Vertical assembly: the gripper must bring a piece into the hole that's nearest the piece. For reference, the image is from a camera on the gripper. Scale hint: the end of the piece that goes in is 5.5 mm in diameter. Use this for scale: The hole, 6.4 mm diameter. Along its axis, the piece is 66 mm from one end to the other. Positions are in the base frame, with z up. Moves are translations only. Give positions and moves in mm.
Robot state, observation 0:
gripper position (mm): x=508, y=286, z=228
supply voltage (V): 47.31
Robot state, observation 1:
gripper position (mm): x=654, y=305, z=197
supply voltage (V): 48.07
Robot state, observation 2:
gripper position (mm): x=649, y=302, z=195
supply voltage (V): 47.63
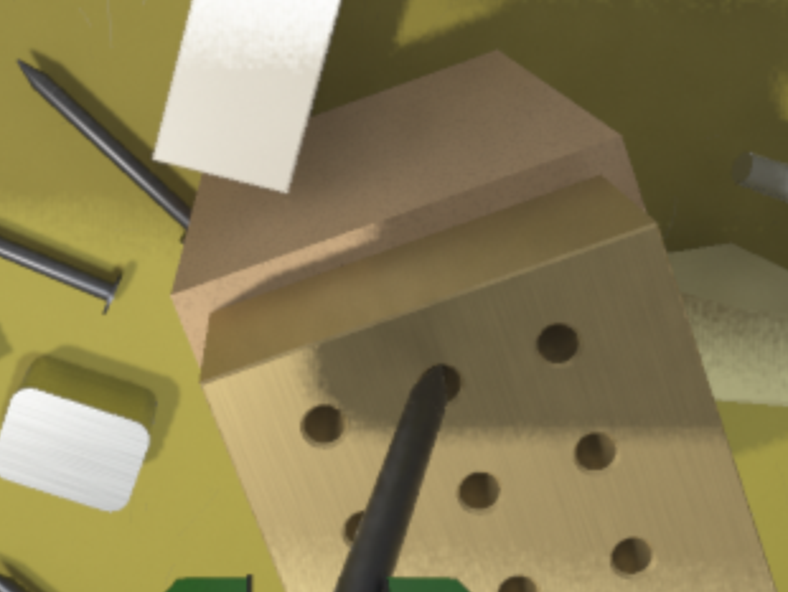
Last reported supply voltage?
47.63 V
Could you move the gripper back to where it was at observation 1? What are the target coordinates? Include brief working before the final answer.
Now at x=649, y=302, z=195
Move by x=5, y=3, z=2
x: 649 + 5 = 654
y: 302 + 3 = 305
z: 195 + 2 = 197
So: x=654, y=305, z=197
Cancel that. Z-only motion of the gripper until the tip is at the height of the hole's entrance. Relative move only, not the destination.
x=0, y=0, z=-1
